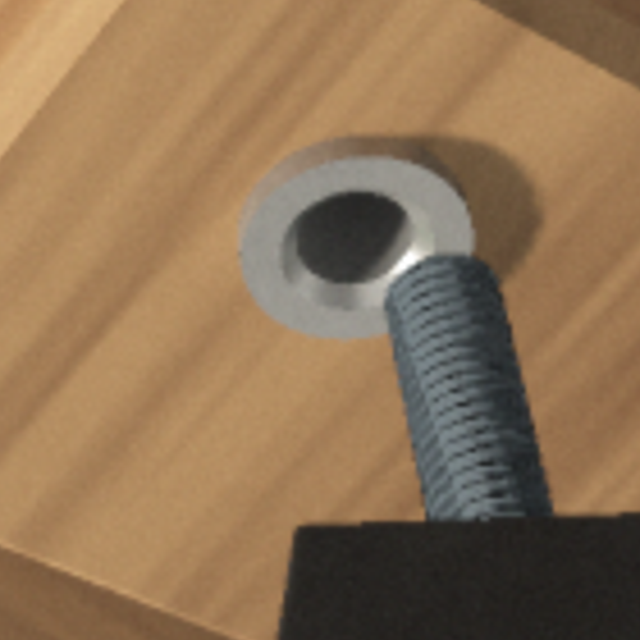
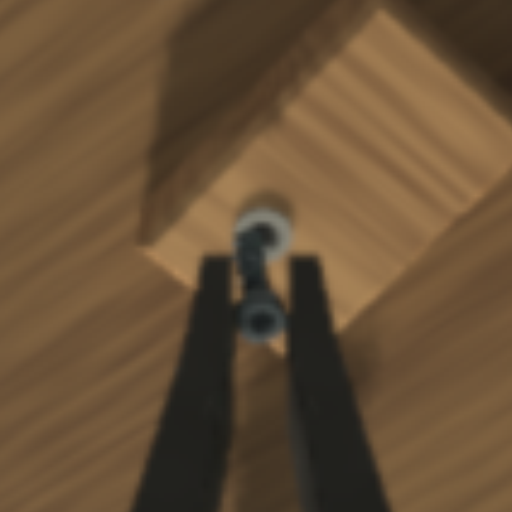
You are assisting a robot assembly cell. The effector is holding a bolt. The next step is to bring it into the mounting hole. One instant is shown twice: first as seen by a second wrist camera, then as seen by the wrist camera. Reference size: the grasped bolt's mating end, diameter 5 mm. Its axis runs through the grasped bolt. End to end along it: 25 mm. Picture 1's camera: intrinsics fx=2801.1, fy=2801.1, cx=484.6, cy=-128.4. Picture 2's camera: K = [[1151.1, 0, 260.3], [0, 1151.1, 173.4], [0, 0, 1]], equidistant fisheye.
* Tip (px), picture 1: [441, 293]
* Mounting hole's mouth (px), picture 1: [357, 250]
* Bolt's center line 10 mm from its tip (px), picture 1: [481, 473]
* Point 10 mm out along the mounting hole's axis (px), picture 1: [387, 406]
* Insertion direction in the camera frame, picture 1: [-0.16, -0.53, 0.84]
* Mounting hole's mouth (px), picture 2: [262, 237]
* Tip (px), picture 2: [247, 241]
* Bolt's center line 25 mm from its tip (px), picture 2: [261, 321]
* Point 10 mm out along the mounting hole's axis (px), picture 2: [264, 265]
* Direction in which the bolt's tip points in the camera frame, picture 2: [-0.10, -0.42, 0.90]
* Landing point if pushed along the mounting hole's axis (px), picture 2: [246, 222]
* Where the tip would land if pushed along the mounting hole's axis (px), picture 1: [418, 189]

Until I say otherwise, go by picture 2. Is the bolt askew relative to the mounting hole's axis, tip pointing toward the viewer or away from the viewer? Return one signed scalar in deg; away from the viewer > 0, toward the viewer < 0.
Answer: 0

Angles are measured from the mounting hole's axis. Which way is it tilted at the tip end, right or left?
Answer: left

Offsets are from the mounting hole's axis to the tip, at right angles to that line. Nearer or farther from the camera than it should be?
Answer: nearer

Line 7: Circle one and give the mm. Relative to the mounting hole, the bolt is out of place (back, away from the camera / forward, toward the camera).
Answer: Forward, toward the camera, 3.1 mm

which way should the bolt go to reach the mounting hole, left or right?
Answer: right

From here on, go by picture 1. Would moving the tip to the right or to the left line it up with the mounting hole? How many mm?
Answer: Left, 3.1 mm

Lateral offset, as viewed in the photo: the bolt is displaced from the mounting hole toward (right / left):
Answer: Right
